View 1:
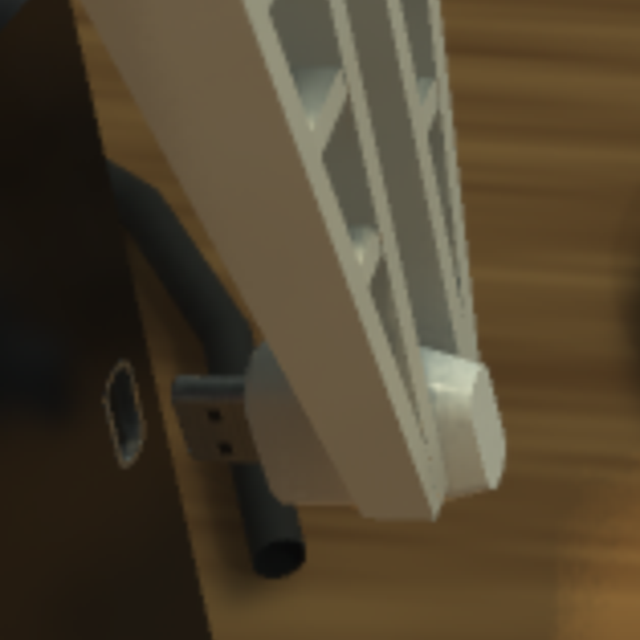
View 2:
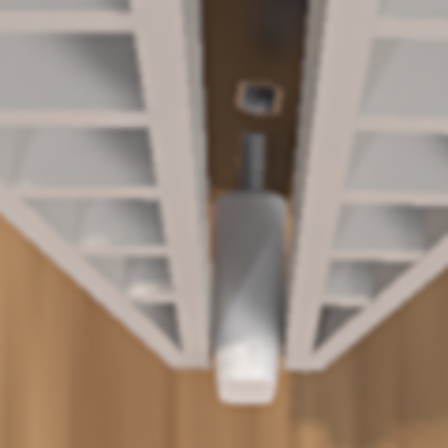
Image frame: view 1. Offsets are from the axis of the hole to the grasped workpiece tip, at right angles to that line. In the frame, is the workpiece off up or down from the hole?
up
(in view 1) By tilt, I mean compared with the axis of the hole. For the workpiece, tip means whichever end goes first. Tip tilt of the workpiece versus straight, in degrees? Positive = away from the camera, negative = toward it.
-2°
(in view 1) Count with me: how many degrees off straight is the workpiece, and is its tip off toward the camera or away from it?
2 degrees, toward the camera.
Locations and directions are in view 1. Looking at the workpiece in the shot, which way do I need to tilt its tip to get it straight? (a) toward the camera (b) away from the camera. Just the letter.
b
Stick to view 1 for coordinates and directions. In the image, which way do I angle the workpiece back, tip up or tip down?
Tip up
